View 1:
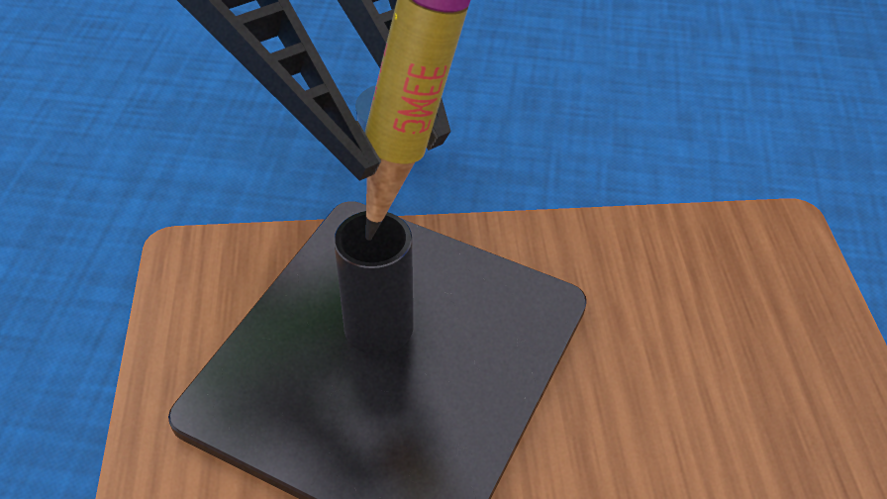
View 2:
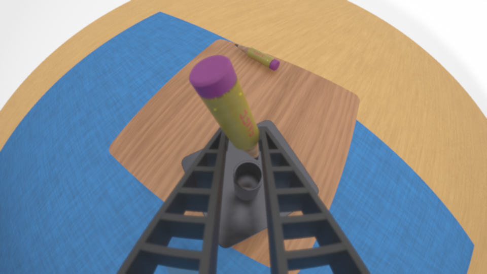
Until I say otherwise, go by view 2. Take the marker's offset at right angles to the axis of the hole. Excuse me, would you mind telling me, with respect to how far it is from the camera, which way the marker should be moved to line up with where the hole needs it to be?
Nearer the camera
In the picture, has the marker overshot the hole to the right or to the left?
It has overshot to the right.
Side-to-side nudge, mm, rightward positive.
-4.8 mm
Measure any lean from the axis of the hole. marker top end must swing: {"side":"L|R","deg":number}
{"side":"R","deg":16}
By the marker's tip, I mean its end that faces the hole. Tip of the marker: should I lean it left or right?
Left.
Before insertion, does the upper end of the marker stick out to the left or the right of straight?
left
